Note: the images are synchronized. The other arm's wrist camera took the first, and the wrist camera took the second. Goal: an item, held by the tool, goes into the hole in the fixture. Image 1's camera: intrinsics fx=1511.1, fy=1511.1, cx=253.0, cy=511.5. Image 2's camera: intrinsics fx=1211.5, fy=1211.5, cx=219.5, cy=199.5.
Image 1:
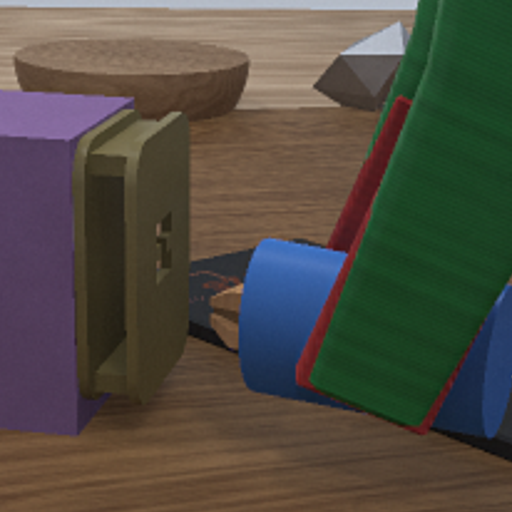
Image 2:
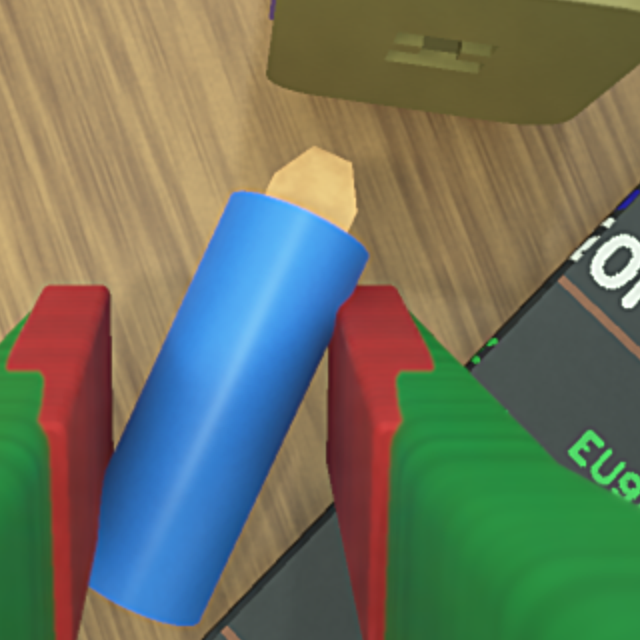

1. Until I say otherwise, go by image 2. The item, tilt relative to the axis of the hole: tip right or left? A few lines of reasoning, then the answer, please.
Tip at [331, 158]
30 mm back along its center line: [203, 435]
If it were straight, that would be at [289, 462]
The difference has a component of 88.8 px left
At about 10.4 px/mm, that's 88.8 / 10.4 = 8.5 mm
Its tail end leans asin(8.5 / 30) = 16° that way, so its tip points right
Answer: right
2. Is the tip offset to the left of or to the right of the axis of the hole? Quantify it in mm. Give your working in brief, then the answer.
Tip at [331, 158], hole at [439, 53]
Gap along the axis ≈ 10.4 mm
Pushed straight in, it lands at [344, 58]
Its miss has a component of 93.3 px left
Scale that way ≈ 10.23 px/mm
Offset = 93.3 / 10.23 = 9.1 mm
Answer: left, 9.1 mm
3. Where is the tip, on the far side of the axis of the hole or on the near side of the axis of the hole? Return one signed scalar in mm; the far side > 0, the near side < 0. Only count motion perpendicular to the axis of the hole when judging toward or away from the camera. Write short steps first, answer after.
Image 2: tip at [331, 158], hole at [439, 53]
Image 1: tip at [216, 307], hole at [164, 247]
Let g be the gap along the axis, d the offset away from image 2's camera, and s the offset to the right in image 2
s ≈ -9.1 mm
In image 2 it looks 11.4 mm out along the axis: 0.95 g + 0.3 d + 0.01 s = 11.4
In image 1 it looks 8.3 mm across the axis (down is positive): 0.93 d - 0.37 s = 8.3
Solving: g = 10.4 mm, d = 5.3 mm
Answer: 5.3
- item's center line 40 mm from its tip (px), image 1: [464, 356]
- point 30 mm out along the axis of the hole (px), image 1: [354, 262]
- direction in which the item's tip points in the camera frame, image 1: [-0.88, -0.23, 0.41]
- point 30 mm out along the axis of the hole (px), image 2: [400, 365]
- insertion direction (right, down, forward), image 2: [0.15, -0.98, 0.16]
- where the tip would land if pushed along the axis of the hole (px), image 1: [150, 301]
